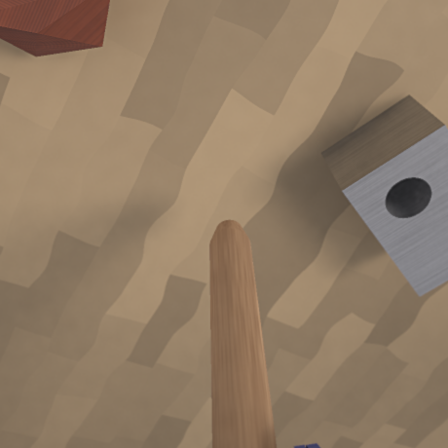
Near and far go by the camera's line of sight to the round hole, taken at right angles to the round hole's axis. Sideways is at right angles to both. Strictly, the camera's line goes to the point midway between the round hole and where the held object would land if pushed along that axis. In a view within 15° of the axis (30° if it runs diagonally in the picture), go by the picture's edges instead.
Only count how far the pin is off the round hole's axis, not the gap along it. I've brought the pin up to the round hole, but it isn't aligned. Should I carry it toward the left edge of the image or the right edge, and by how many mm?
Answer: The right edge, 43 mm

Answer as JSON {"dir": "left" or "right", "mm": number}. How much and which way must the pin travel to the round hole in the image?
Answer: {"dir": "right", "mm": 43}

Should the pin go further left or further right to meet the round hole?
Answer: right

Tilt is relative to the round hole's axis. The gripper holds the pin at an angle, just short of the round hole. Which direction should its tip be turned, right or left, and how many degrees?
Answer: Left, 3.0 degrees

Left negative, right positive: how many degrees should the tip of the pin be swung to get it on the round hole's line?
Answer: -3.0°

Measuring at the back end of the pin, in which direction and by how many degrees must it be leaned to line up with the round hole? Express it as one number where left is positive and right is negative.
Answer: -3.0°
